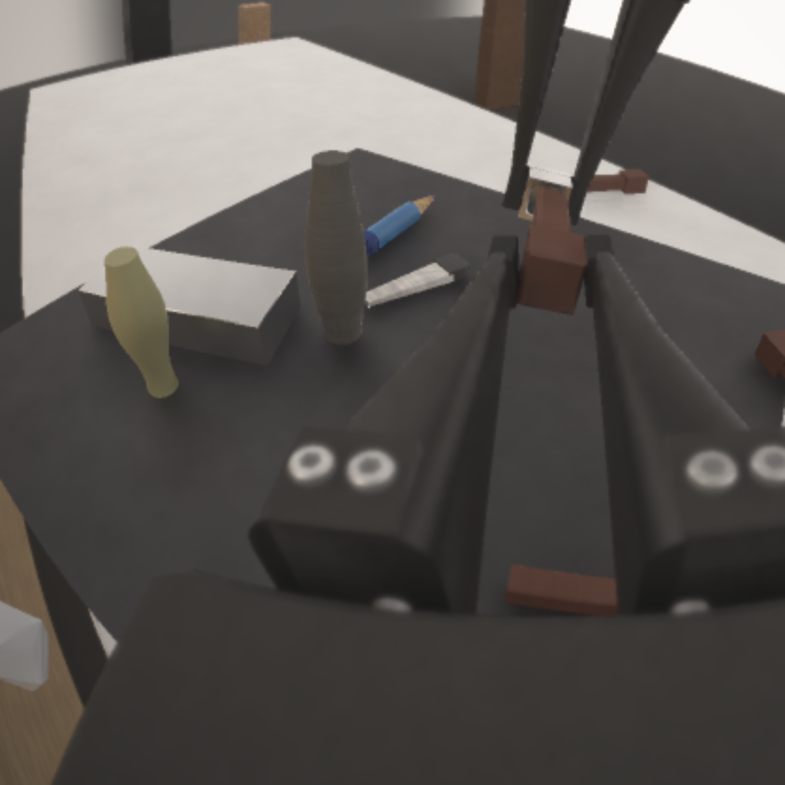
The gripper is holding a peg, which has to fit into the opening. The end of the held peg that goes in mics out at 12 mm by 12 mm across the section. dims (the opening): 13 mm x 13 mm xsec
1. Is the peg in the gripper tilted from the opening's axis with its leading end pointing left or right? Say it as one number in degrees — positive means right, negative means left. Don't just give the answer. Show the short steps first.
Leading end at (550, 205)
50 mm back along its center line: (550, 250)
If it were straight, that would be at (550, 250)
The difference has a component of 0.1 px right
At about 3.15 px/mm, that's 0.1 / 3.15 = 0.0 mm
Its back end leans asin(0.0 / 50) = 0° that way
Answer: 0
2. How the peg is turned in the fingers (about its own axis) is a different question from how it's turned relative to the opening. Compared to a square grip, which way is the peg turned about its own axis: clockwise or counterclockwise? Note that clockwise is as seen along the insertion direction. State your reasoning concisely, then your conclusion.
Across its leading end, its midline runs from (535, 201) to (564, 208)
Square in the fingers, that would run from (535, 205) to (565, 204)
So it's rolled about 14° clockwise
Answer: Clockwise
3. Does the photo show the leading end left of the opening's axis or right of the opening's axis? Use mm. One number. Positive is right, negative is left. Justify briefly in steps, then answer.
Leading end at (550, 205), opening at (545, 202)
Gap along the axis ≈ 5.6 mm
Pushed straight in, it lands at (550, 201)
Its miss has a component of 5.2 px right
Scale that way ≈ 2.44 px/mm
Offset = 5.2 / 2.44 = 2.1 mm
Answer: 2.1
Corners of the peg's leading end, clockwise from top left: (538, 187), (568, 194), (561, 222), (532, 215)
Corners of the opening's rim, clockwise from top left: (533, 183), (564, 191), (556, 221), (525, 213)
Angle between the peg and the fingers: 3 degrees
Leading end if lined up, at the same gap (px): (544, 206)
